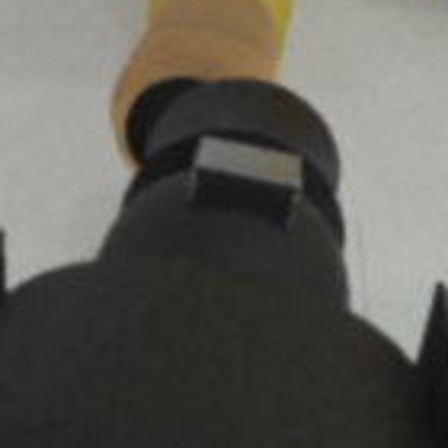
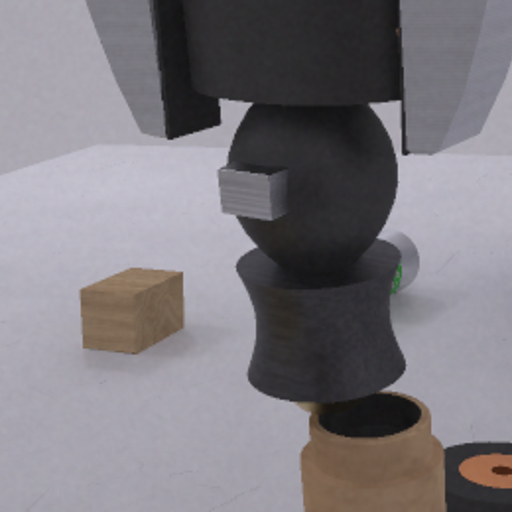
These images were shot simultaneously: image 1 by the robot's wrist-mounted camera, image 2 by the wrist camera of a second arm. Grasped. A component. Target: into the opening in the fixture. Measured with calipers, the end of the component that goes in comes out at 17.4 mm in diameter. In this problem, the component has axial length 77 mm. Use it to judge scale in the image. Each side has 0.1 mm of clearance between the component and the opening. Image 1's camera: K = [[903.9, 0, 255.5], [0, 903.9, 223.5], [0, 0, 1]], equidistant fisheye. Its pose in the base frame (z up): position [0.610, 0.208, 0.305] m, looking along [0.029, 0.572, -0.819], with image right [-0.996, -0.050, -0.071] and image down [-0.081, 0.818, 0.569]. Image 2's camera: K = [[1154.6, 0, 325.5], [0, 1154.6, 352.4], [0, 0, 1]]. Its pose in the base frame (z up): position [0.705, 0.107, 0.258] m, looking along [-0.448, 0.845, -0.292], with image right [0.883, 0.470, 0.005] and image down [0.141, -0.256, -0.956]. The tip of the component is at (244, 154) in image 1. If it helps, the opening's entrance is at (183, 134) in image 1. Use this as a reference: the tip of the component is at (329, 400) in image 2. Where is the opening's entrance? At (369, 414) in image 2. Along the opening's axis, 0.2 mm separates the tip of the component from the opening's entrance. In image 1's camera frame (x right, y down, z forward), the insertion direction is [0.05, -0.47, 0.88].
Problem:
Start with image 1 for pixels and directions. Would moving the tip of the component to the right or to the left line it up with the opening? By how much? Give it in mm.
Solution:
left, 9 mm
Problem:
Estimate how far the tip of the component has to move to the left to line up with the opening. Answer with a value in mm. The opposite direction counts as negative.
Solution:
9
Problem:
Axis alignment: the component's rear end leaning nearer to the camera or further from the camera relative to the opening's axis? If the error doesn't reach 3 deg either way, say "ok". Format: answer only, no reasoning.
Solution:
ok
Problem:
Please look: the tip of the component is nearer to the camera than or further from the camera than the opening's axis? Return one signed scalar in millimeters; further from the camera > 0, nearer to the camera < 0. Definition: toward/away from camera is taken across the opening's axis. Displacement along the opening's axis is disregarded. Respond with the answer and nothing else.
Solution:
1
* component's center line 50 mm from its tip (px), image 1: (210, 351)
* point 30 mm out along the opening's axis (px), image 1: (153, 233)
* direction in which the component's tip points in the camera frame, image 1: [0.06, -0.45, 0.89]
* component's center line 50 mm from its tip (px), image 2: (307, 114)
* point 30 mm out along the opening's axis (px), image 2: (359, 245)
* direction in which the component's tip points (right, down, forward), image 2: [0.07, 0.91, 0.41]
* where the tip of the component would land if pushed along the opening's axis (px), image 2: (329, 401)
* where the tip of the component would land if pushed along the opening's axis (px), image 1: (245, 153)
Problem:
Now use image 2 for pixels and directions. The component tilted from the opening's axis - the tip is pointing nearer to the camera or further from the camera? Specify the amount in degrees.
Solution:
further, 1 deg
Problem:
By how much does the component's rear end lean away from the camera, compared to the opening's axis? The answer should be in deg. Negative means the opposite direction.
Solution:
-1
